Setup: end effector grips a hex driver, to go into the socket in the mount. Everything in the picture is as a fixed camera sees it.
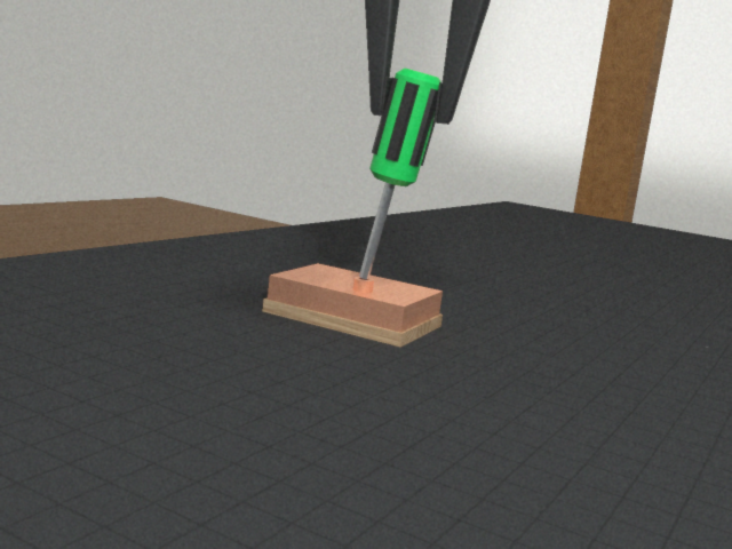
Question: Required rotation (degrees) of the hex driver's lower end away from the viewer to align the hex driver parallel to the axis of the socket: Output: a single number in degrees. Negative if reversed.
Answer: -2
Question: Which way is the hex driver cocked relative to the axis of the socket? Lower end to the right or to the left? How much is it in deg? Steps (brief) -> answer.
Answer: Lower end at (363, 278)
50 mm back along its center line: (394, 170)
If it were straight, that would be at (377, 166)
The difference has a component of 17.2 px to the right
At about 2.3 px/mm, that's 17.2 / 2.3 = 7.5 mm
Its rear end leans asin(7.5 / 50) = 9° that way, so its lower end points to the left
=> left, 9°
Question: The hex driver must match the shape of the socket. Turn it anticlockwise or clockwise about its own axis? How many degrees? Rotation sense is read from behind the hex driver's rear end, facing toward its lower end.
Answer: Can't tell exactly from this view: probably between 33° clockwise and 20° anticlockwise. I'd look again from closer, or from another side.
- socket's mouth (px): (364, 278)
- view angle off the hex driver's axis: 76°
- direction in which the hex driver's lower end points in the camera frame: [-0.26, 0.93, 0.24]
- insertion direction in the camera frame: [-0.12, 0.97, 0.20]
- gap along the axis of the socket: 0.4 mm
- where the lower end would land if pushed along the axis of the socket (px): (363, 279)
